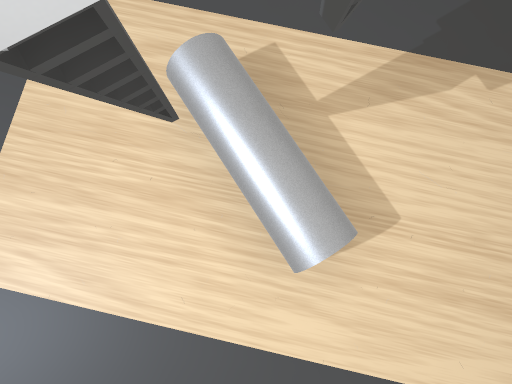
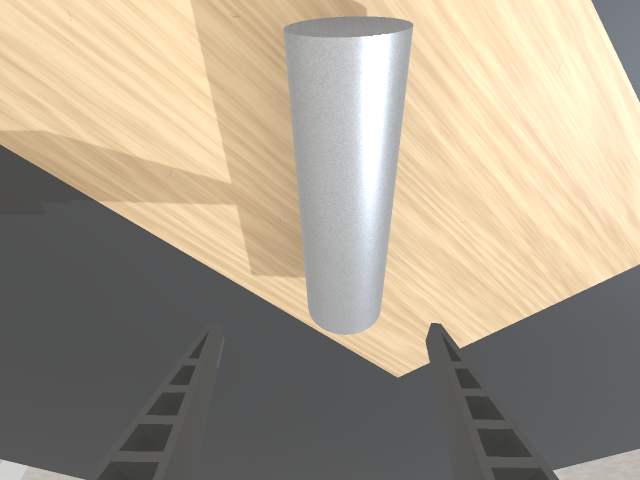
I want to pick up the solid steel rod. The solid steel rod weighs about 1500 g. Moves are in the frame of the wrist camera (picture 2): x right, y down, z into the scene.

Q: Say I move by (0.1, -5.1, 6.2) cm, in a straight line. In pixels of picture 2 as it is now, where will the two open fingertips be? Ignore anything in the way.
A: (256, 207) and (394, 208)

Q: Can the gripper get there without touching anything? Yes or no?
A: No
